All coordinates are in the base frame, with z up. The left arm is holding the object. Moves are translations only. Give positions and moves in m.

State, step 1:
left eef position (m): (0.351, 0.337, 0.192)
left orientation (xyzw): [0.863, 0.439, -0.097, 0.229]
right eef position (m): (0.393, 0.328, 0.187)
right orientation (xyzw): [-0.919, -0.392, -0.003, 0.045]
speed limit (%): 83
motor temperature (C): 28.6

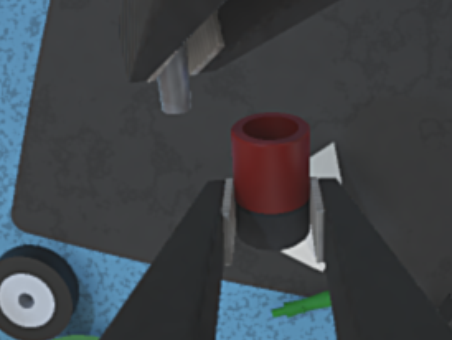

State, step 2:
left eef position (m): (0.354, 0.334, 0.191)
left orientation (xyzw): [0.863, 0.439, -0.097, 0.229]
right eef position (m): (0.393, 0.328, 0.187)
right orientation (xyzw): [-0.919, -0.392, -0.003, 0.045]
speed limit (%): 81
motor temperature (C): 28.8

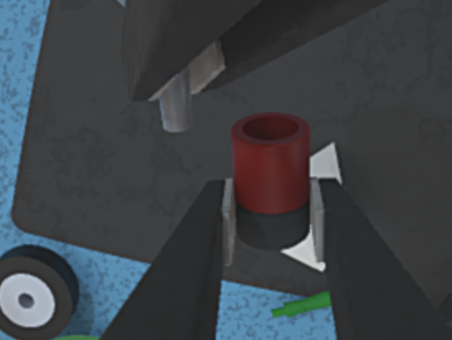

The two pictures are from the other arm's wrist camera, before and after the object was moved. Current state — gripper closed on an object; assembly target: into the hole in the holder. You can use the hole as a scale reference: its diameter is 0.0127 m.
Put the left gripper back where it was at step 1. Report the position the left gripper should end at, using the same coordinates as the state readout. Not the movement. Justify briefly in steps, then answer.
Now at (0.354, 0.334, 0.191)
Move by (-0.003, 0.003, 0.001)
x: 0.354 - 0.003 = 0.351
y: 0.334 + 0.003 = 0.337
z: 0.191 + 0.001 = 0.192
Final answer: (0.351, 0.337, 0.192)
